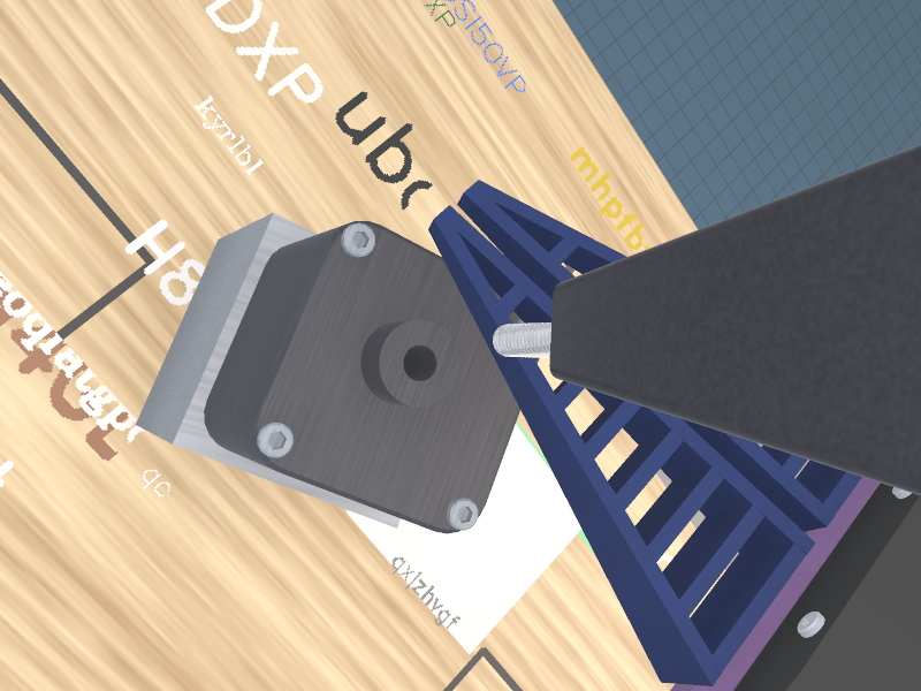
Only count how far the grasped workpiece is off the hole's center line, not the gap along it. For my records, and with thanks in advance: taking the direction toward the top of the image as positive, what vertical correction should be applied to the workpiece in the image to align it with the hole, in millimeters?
-4.4 mm

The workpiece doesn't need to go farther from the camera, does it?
No, it doesn't.

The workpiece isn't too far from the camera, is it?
Yes, it is.
